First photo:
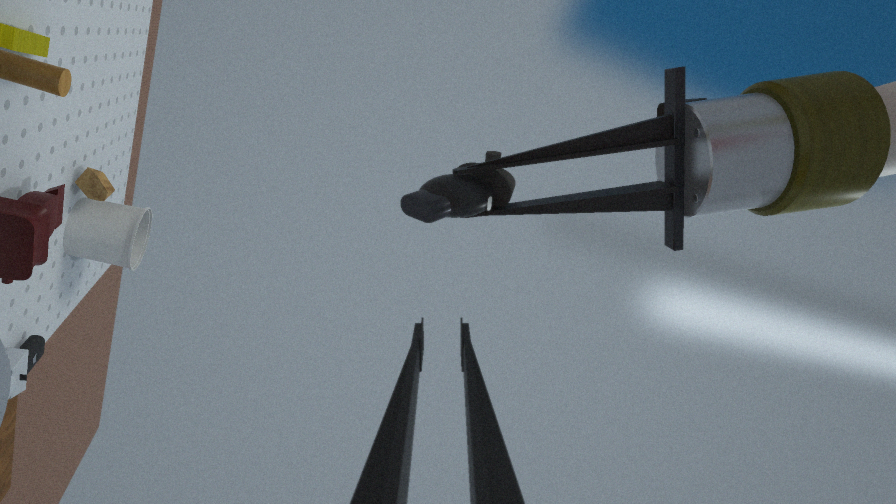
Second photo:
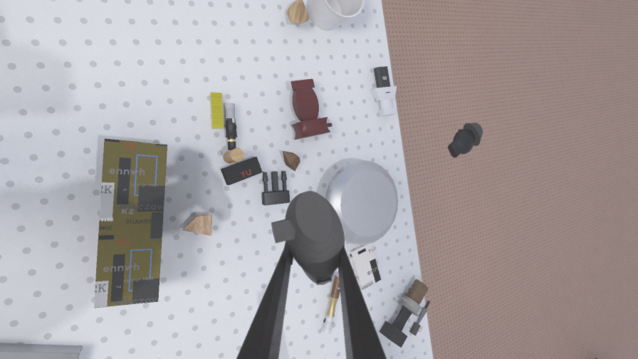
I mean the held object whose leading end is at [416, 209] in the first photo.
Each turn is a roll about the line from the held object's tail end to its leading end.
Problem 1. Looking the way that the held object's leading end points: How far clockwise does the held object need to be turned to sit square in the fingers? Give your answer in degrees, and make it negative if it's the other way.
14

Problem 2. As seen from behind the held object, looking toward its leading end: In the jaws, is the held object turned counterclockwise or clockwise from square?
Counterclockwise

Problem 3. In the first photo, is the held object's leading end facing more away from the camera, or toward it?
Toward
